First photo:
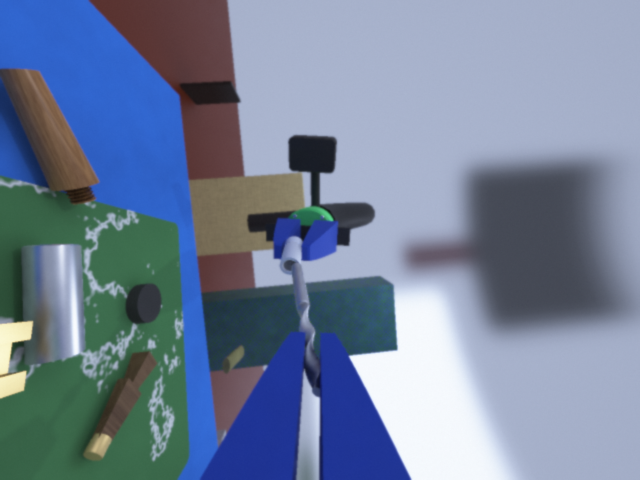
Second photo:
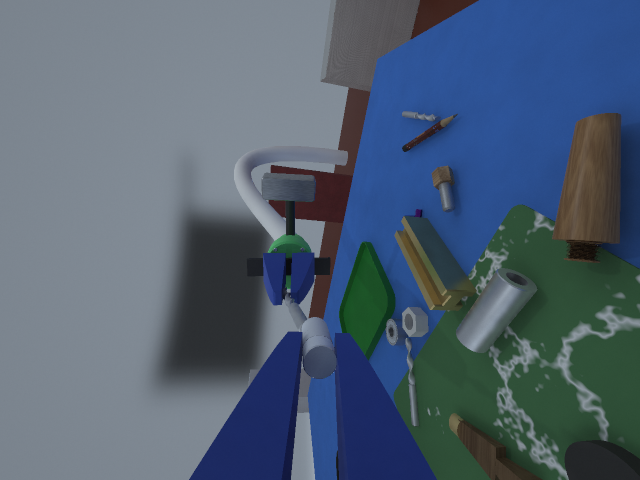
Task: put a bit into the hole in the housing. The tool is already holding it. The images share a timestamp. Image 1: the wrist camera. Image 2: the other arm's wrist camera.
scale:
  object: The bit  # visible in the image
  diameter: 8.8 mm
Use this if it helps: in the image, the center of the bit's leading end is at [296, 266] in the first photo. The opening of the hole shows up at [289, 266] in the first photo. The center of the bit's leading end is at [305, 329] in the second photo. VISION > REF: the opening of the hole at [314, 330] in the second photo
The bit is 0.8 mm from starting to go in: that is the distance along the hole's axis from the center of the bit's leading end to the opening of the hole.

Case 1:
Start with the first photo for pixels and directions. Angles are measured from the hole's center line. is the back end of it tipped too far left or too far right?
right

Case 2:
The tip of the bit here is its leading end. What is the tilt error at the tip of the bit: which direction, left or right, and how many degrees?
Left, 10°

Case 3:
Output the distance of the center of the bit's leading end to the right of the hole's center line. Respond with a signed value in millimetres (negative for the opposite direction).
5

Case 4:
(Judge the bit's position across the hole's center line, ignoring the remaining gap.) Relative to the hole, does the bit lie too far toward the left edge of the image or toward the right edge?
It lies too far toward the right edge.
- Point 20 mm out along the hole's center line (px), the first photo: [286, 281]
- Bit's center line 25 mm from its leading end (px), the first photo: [299, 286]
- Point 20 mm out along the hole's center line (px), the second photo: [312, 318]
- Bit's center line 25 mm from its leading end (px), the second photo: [298, 316]
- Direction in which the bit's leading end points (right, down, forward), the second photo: [0.27, 0.04, -0.96]
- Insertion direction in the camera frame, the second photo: [0.09, 0.04, -1.00]
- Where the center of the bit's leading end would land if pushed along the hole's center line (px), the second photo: [305, 330]
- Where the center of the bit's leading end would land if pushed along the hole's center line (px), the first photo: [296, 266]
